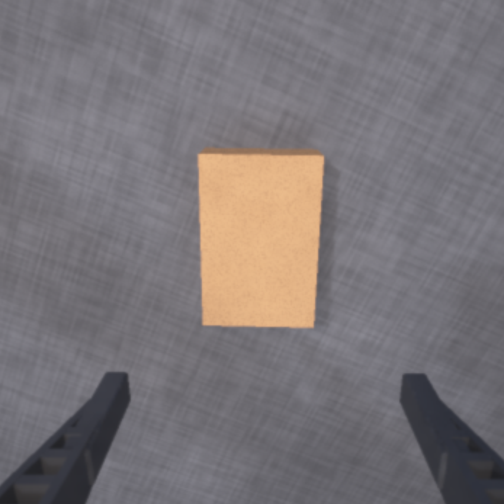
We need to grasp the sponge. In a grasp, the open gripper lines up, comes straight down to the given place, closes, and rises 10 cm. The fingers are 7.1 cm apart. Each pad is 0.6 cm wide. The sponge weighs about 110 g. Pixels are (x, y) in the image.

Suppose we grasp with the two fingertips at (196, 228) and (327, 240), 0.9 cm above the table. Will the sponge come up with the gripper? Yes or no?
Yes
